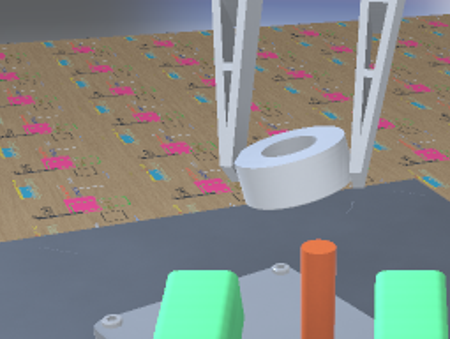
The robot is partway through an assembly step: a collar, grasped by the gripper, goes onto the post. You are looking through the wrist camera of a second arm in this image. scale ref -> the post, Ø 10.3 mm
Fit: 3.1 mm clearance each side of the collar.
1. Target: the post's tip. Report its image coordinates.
(318, 246)

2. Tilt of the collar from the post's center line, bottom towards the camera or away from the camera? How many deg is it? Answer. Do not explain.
2 degrees towards

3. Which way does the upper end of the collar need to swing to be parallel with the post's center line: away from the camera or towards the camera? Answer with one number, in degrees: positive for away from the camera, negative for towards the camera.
-2

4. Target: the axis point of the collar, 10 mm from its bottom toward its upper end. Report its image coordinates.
(291, 154)

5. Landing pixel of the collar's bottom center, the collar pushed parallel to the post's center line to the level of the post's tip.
(300, 244)

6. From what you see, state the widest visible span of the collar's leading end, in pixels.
113

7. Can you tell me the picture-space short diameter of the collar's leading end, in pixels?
35

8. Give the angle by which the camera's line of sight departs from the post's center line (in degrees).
65

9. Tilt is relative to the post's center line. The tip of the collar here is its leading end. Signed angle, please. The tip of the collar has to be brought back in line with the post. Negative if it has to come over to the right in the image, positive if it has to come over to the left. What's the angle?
15°

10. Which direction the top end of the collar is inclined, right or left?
It is inclined to the left.

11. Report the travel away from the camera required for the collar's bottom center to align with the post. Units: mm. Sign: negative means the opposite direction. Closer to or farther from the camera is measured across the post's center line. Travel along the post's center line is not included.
-1

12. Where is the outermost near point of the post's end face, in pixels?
(318, 254)

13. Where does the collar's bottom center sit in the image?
(300, 186)
